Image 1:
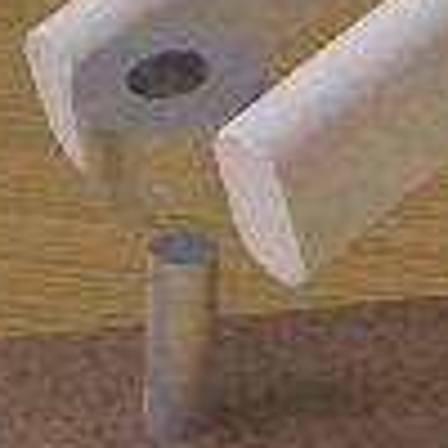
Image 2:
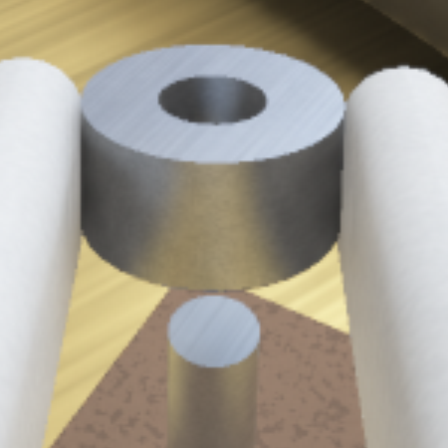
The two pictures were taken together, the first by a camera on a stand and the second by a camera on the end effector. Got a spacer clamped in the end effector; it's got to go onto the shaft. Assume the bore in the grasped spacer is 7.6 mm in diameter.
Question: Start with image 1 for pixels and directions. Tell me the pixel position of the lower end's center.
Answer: (184, 158)
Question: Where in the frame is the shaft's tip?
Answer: (183, 248)
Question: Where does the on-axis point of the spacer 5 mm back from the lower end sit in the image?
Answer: (176, 113)
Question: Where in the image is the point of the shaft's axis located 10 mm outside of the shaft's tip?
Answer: (186, 150)
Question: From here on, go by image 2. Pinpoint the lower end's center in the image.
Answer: (210, 222)
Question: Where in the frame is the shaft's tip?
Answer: (214, 330)
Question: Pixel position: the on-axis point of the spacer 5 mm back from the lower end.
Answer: (211, 156)
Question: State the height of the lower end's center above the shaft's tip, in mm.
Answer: 9.6
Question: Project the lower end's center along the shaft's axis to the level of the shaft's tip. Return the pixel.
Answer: (208, 323)
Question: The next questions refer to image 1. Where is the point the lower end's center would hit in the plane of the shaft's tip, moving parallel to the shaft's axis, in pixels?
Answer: (182, 251)
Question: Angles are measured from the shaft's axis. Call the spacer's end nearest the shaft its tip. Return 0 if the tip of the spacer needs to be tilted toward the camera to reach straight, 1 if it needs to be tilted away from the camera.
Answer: 0
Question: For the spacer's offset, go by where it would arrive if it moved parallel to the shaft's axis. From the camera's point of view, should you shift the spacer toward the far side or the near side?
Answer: The far side
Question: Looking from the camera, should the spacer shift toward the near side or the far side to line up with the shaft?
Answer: Far side
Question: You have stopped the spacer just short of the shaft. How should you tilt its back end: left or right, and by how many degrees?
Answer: Right, 10.5°
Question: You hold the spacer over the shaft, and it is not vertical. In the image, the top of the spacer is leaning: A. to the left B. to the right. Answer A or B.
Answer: A
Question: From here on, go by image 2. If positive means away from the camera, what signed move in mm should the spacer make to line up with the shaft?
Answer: -0.6 mm
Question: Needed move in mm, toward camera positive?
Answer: 0.6 mm
